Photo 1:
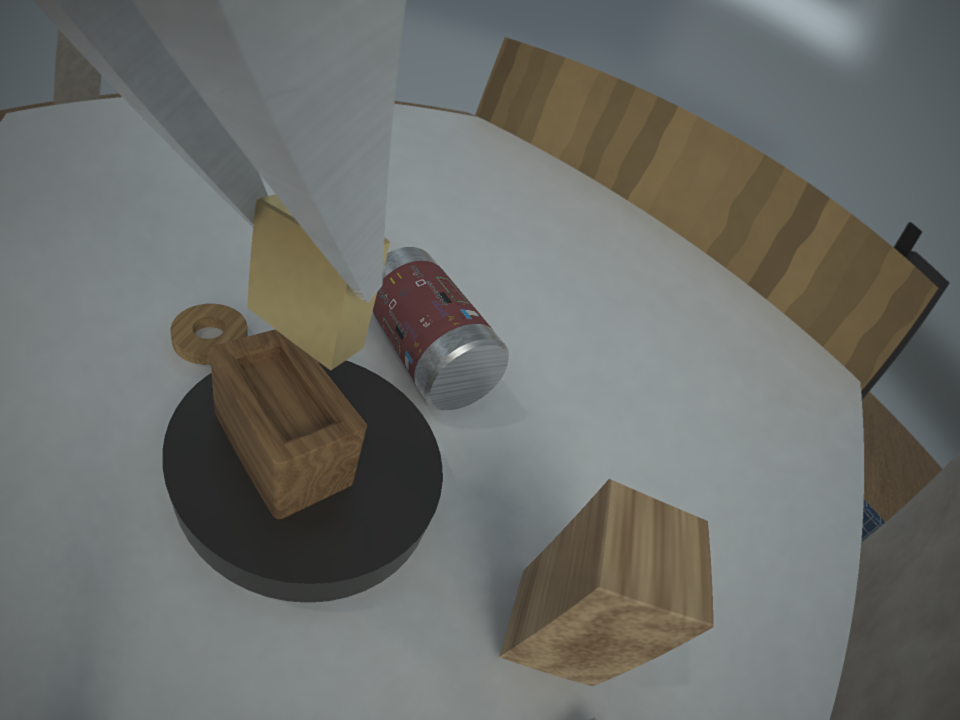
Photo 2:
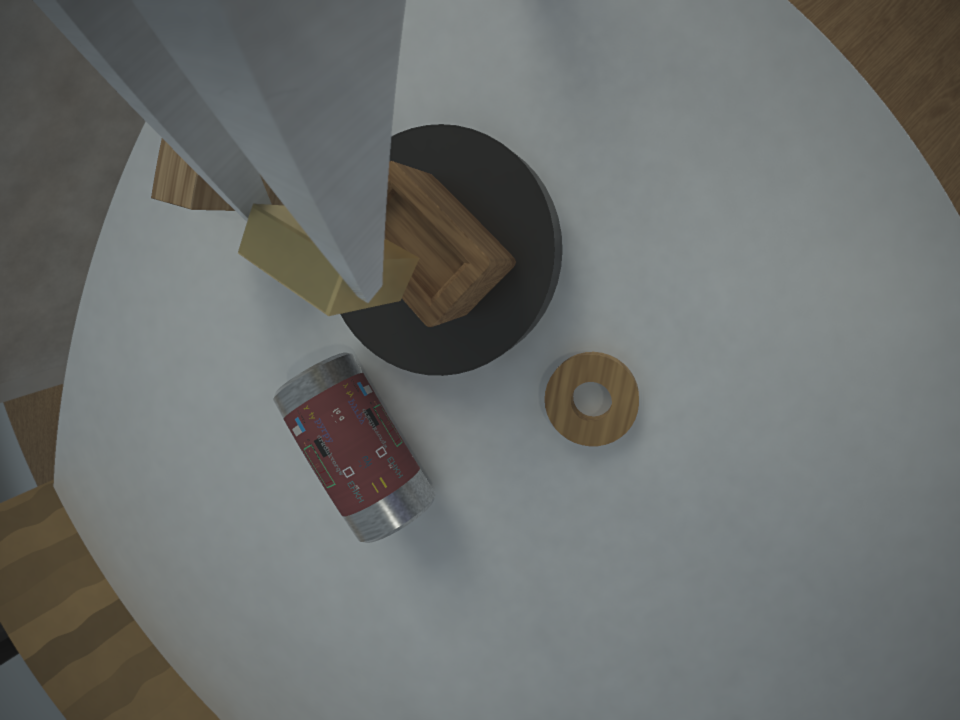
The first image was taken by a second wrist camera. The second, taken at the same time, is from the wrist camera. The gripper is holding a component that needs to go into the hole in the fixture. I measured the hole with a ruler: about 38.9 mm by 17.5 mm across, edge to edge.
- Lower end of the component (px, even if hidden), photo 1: [303, 329]
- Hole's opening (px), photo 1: [283, 385]
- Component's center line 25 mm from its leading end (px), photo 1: [313, 256]
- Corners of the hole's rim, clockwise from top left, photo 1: [236, 354], [281, 342], [336, 418], [286, 437]
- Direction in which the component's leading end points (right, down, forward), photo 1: [-0.33, 0.74, 0.59]
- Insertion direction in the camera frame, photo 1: [-0.33, 0.74, 0.59]
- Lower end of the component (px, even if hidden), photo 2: [365, 253]
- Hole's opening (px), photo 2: [408, 242]
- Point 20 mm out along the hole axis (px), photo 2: [378, 241]
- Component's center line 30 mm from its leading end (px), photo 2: [302, 255]
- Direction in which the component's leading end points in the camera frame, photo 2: [0.33, -0.21, 0.92]
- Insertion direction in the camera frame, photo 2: [0.33, -0.21, 0.92]
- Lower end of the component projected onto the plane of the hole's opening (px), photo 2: [399, 252]
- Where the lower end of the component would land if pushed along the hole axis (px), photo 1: [297, 380]

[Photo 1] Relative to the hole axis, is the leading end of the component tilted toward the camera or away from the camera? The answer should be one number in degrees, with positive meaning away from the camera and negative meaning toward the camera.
0

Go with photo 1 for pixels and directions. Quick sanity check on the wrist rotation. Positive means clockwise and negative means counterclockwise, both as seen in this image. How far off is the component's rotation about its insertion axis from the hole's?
-17°

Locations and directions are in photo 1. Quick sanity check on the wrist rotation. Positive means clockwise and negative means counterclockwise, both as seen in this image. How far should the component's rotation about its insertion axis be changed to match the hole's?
17°

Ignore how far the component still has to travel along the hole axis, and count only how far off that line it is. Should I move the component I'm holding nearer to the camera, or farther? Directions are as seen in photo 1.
I should move it nearer.

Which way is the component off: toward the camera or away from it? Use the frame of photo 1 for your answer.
Away from the camera, 2.5 mm.

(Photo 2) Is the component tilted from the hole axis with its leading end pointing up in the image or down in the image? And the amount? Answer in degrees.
0 degrees

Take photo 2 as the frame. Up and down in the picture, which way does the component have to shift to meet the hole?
Up
